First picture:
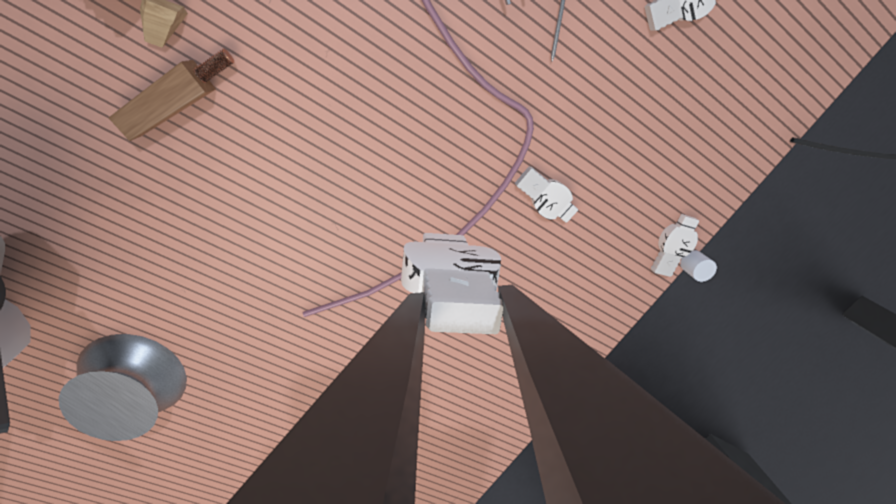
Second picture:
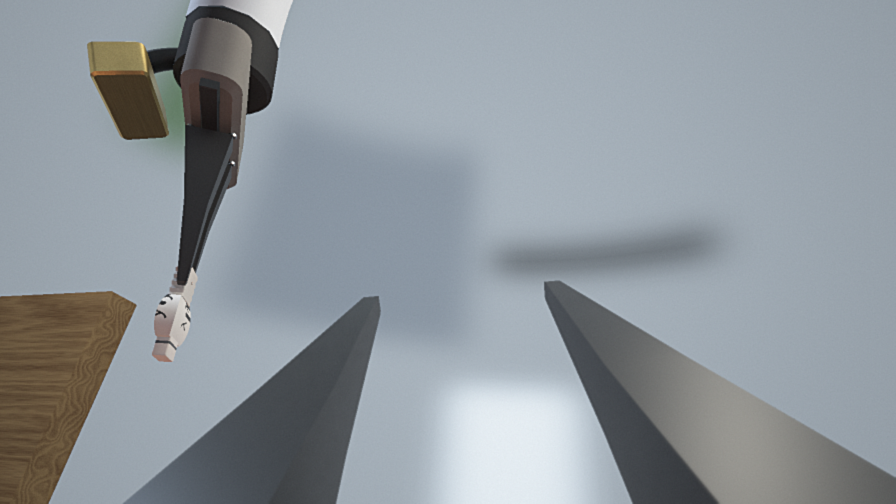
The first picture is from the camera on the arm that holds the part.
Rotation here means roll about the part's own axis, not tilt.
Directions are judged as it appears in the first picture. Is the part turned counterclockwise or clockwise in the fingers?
clockwise
